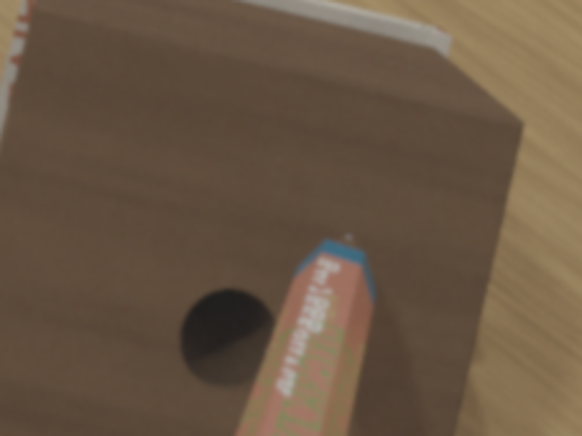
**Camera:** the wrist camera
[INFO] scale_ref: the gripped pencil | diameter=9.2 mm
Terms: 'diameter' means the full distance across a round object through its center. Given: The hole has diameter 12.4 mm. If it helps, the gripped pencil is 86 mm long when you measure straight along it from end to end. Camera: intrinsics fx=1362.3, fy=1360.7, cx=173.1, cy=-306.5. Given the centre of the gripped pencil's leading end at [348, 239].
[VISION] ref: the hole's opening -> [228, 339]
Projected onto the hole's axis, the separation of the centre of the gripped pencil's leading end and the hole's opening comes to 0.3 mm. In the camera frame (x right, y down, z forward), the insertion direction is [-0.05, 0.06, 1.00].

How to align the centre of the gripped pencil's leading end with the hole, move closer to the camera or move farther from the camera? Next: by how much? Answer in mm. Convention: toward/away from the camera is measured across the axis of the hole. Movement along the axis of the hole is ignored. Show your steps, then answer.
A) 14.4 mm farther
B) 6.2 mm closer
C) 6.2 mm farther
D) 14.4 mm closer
Leading end at [348, 239], hole at [228, 339]
Gap along the axis ≈ 0.3 mm
Pushed straight in, it lands at [348, 238]
Its miss has a component of 50.3 px closer to the camera
Scale that way ≈ 8.07 px/mm
Offset = 50.3 / 8.07 = 6.2 mm
So: C
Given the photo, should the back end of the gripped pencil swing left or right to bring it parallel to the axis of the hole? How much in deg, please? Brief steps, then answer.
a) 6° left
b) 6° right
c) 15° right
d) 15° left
Leading end at [348, 239]
50 mm back along its center line: [295, 424]
If it were straight, that would be at [448, 429]
The difference has a component of 141.4 px left
At about 11.14 px/mm, that's 141.4 / 11.14 = 12.7 mm
Its back end leans asin(12.7 / 50) = 15° that way, so its leading end points right
So: c
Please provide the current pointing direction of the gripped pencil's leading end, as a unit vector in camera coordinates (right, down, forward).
[0.22, 0.06, 0.97]
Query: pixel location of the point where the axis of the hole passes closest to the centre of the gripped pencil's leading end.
[229, 340]
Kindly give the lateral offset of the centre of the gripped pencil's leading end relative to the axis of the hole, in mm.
19.3 mm
